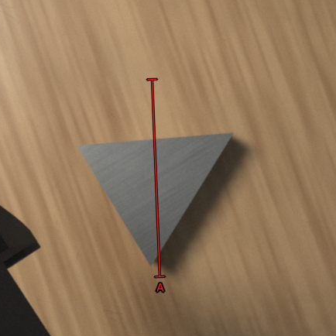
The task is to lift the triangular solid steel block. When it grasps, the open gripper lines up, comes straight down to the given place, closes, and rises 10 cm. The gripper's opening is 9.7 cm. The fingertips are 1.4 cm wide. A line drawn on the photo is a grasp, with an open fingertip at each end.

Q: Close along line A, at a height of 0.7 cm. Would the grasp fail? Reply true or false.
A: false
